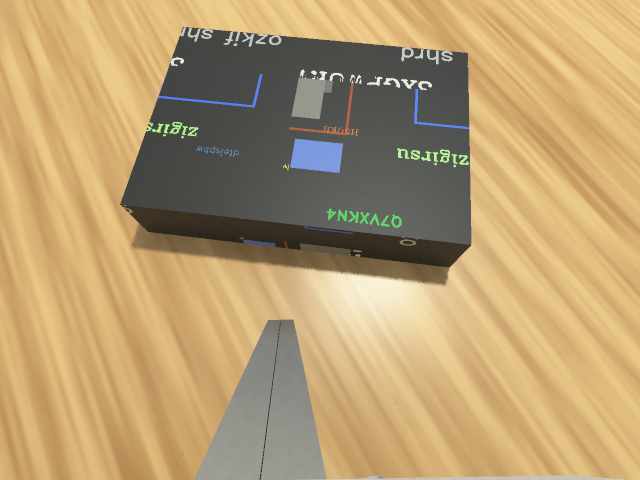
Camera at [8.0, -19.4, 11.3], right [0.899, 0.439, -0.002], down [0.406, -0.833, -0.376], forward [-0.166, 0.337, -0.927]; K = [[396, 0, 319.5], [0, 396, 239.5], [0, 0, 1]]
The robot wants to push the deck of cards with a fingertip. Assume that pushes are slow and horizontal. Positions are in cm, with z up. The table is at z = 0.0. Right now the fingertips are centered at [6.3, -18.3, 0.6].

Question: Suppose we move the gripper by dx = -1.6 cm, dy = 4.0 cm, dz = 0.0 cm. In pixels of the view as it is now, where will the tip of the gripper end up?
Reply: [298, 189]

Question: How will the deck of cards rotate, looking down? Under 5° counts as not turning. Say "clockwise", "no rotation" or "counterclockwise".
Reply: no rotation
